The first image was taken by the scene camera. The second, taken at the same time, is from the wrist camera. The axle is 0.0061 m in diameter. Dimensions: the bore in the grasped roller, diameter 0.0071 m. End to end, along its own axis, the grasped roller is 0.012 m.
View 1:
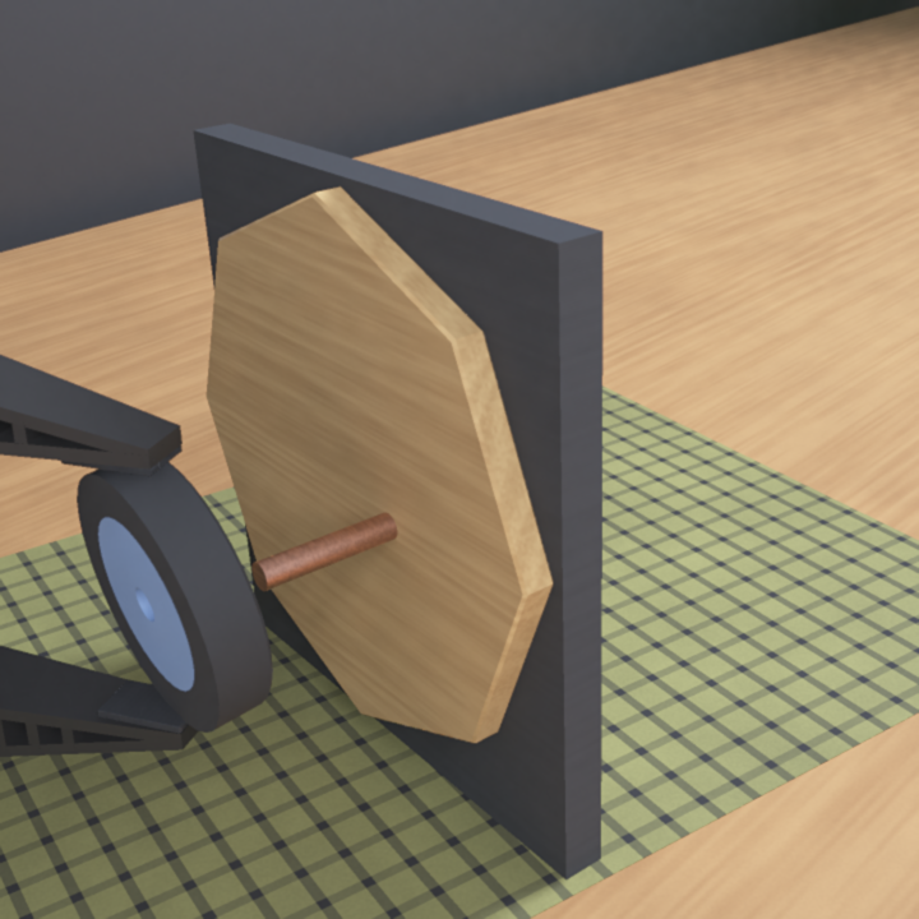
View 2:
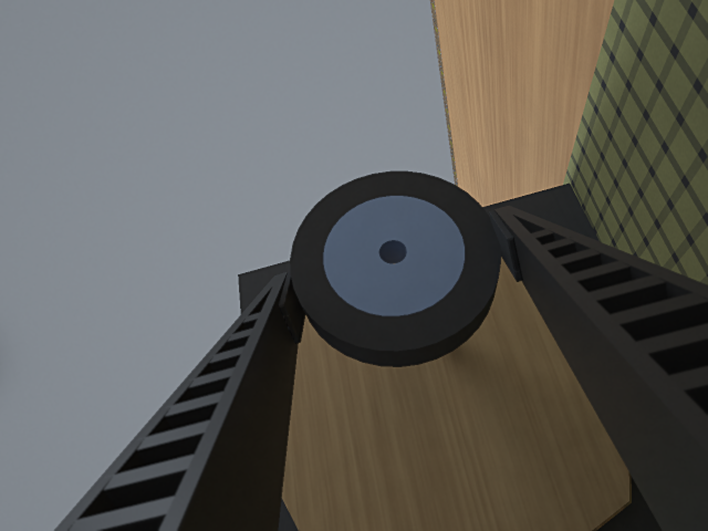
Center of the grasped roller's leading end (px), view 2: (395, 274)
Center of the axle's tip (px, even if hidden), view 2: (415, 288)

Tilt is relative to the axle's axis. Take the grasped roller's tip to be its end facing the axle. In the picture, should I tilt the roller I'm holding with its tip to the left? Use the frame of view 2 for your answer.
No

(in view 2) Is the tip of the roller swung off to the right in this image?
No.
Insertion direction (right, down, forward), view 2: [0.22, 0.48, 0.85]
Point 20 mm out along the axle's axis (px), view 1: (167, 612)
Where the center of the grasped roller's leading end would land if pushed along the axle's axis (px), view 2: (401, 293)
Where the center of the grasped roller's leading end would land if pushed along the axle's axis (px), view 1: (255, 556)
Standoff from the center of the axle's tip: 12 mm
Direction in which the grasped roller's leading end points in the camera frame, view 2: [0.12, 0.51, 0.85]

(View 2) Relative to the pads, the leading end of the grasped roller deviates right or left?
Left

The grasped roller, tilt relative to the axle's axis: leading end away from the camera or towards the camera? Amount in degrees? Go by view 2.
Towards, 0.3°
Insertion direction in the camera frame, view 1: [0.80, -0.29, 0.52]

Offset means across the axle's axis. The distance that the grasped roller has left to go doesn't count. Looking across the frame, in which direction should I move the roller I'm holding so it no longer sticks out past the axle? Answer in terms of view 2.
To the right.

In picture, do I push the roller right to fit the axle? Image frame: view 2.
Yes
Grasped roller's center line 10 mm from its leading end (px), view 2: (393, 255)
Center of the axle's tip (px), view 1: (259, 576)
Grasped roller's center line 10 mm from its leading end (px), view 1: (152, 600)
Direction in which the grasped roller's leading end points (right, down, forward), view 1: [0.79, -0.39, 0.48]
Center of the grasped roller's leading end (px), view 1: (199, 577)
